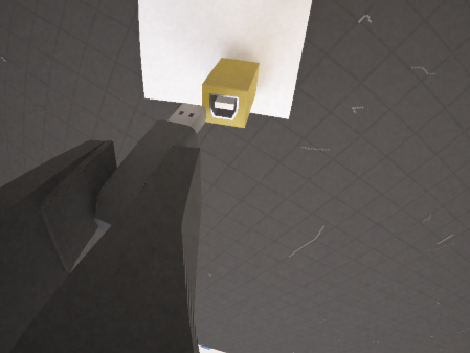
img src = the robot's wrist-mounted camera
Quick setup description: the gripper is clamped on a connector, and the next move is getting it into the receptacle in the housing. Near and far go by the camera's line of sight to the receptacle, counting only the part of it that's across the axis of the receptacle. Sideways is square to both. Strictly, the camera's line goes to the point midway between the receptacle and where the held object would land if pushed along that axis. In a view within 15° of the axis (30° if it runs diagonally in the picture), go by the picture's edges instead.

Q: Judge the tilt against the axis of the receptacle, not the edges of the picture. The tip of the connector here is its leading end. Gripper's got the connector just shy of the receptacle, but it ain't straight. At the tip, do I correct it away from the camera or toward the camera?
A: Away
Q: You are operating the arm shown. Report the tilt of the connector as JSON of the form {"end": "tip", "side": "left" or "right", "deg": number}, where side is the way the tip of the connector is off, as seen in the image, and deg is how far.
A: {"end": "tip", "side": "right", "deg": 6.2}
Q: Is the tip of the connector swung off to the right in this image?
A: Yes.
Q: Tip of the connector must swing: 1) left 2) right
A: 1
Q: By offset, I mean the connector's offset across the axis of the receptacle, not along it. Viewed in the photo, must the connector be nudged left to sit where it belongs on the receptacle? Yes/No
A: No
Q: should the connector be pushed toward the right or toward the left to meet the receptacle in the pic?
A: toward the right
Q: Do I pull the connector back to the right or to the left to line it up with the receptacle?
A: right
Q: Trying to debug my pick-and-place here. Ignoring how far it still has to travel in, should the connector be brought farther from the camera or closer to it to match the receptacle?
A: Closer
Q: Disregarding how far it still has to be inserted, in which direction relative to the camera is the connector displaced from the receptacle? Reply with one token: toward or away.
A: away
